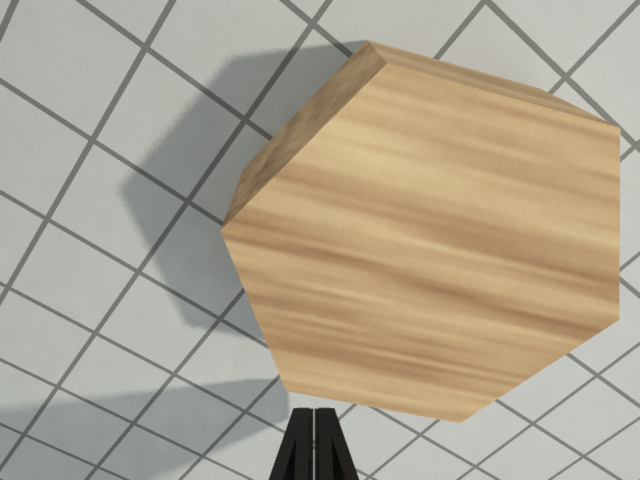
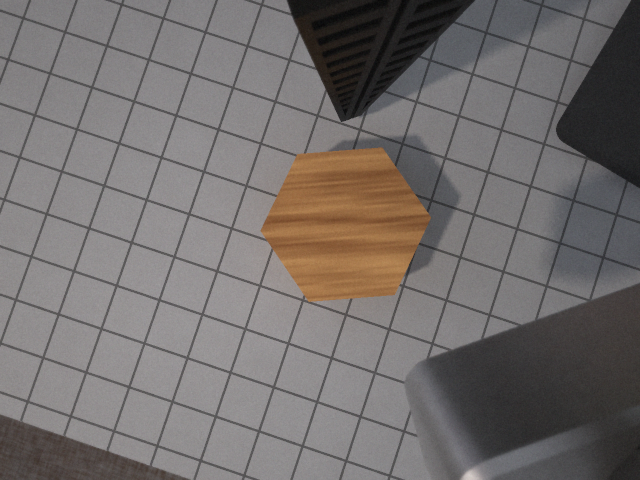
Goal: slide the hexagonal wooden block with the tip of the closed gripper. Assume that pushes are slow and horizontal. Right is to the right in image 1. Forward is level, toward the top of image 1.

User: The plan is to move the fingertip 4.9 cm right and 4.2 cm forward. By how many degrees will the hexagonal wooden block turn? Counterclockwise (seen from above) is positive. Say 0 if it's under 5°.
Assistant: 40

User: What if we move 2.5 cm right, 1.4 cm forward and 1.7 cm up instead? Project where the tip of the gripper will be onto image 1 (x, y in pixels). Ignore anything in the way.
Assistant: [423, 445]
